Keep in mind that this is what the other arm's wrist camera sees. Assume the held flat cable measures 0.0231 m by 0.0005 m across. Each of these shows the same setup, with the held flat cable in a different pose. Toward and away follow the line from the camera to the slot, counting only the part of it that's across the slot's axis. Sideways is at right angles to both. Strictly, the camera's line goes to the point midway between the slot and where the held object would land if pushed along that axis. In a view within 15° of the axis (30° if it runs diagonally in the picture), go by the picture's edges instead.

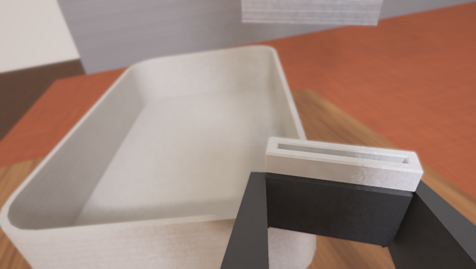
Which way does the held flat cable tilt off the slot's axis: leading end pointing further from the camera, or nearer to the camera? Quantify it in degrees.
4 deg further
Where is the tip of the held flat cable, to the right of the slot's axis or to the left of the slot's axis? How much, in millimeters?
9 mm left
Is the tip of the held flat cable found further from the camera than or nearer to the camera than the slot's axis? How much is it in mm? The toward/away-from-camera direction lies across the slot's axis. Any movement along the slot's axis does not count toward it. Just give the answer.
6 mm further
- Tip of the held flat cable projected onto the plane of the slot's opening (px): (296,128)

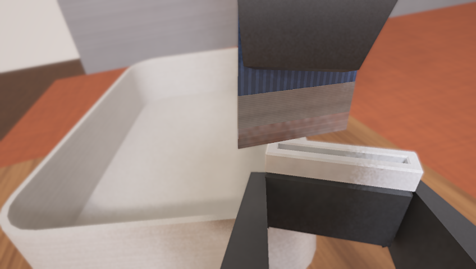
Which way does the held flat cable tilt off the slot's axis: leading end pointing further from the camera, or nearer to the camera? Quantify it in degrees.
7 deg nearer
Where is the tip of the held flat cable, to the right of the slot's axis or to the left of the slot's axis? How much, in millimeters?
9 mm left
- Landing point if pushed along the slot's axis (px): (293,152)

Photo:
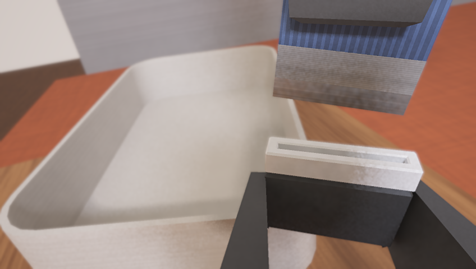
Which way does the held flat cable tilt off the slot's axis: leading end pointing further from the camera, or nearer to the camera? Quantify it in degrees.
1 deg further
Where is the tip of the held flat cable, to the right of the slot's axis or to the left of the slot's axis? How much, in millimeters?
2 mm left
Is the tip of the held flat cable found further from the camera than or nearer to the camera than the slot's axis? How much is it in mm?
1 mm further
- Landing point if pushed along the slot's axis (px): (327,147)

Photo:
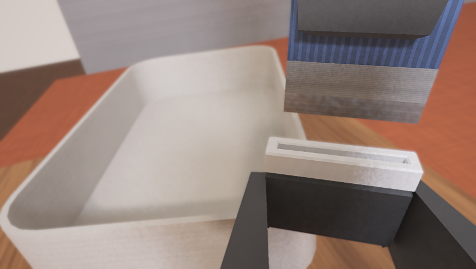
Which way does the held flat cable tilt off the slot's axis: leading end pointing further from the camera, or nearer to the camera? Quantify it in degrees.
0 deg
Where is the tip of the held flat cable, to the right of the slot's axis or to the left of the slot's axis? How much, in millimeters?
0 mm
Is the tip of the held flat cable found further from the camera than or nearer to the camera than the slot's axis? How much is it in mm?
0 mm
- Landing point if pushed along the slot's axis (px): (340,152)

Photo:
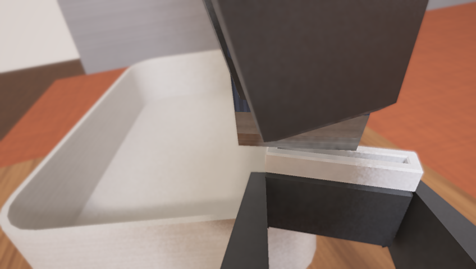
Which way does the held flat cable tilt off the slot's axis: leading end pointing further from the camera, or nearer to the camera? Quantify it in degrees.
16 deg further
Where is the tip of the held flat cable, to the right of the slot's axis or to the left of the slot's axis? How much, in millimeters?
9 mm left
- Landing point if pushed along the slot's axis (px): (295,148)

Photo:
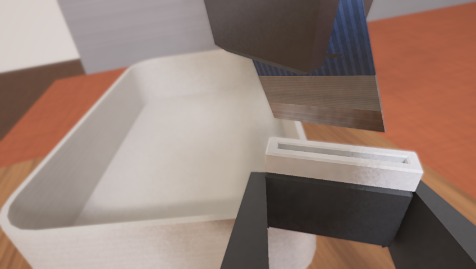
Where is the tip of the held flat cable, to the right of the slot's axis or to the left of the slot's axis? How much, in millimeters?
4 mm left
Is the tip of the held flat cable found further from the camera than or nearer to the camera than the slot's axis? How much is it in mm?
2 mm nearer
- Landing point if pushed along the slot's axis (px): (317,152)

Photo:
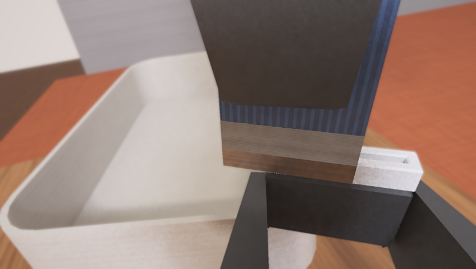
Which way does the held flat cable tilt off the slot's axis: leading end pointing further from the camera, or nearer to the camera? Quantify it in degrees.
0 deg
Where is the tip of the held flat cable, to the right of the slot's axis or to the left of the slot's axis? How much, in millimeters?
9 mm left
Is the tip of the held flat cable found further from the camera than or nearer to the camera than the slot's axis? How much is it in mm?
9 mm nearer
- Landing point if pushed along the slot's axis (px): (285,174)

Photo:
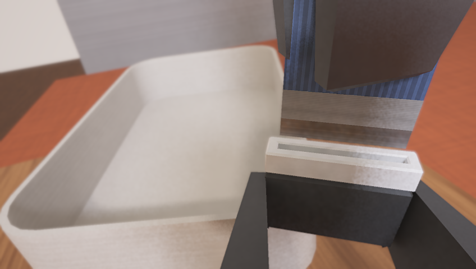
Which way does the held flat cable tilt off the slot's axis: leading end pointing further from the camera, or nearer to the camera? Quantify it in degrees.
0 deg
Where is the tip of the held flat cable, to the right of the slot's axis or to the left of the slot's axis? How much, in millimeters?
0 mm
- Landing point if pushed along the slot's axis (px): (337,151)
